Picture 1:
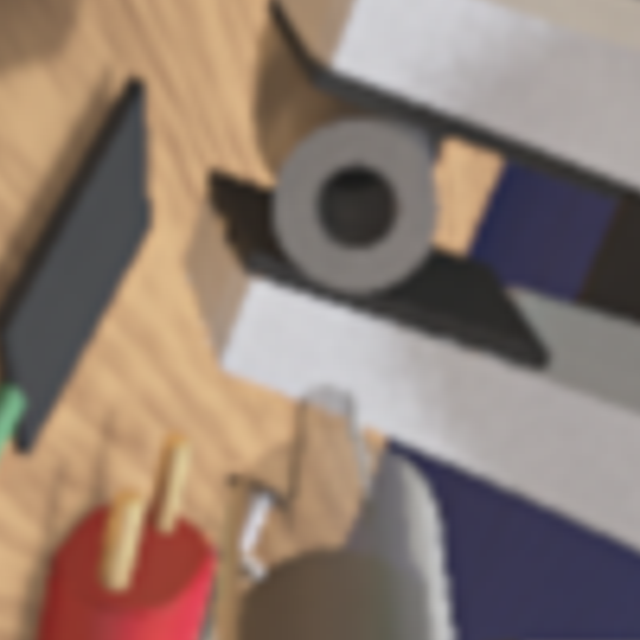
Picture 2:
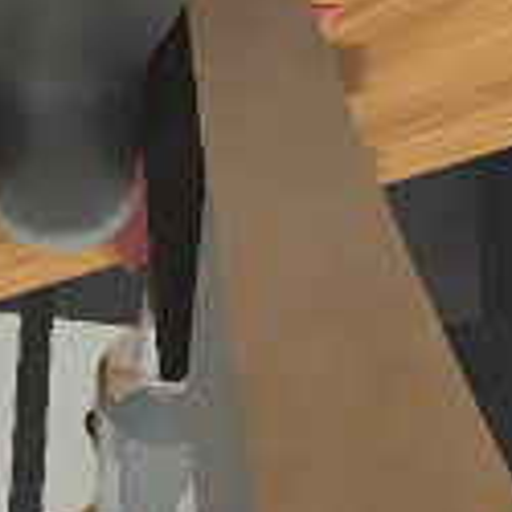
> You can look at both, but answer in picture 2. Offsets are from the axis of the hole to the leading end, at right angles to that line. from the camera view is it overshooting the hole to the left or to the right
to the right
